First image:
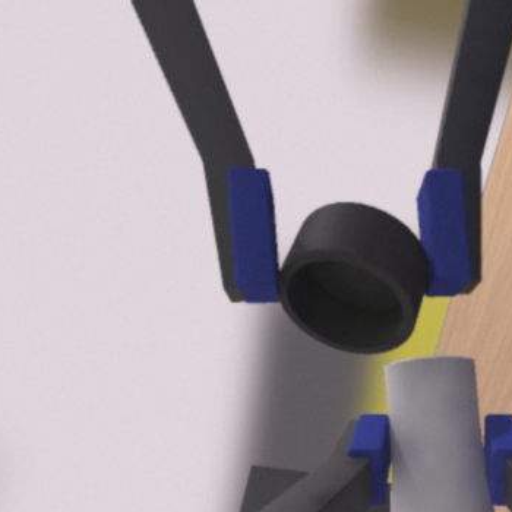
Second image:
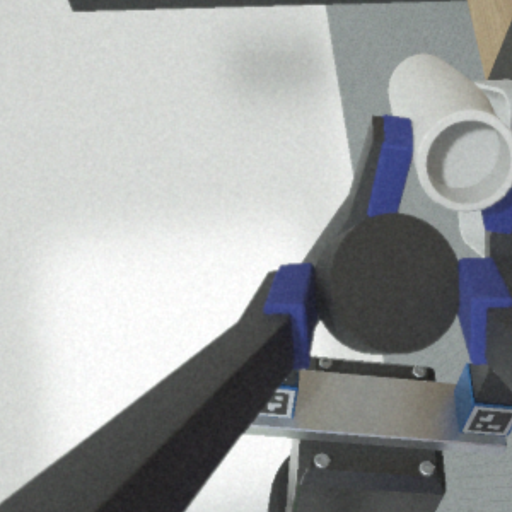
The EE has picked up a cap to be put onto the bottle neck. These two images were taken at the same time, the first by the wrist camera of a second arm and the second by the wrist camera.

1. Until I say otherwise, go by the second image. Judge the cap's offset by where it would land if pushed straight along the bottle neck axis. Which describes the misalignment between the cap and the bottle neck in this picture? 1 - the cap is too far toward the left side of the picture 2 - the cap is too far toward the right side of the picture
1
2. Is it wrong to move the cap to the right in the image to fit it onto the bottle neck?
No
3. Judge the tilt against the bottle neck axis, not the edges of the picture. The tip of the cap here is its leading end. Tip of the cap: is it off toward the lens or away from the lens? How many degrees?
Away from the lens, 23.3°
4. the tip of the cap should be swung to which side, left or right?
right
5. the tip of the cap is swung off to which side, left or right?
left
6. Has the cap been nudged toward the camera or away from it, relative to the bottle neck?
Away from it
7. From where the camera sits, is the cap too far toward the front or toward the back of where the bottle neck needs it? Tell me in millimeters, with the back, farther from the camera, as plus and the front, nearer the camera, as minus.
+19.3 mm
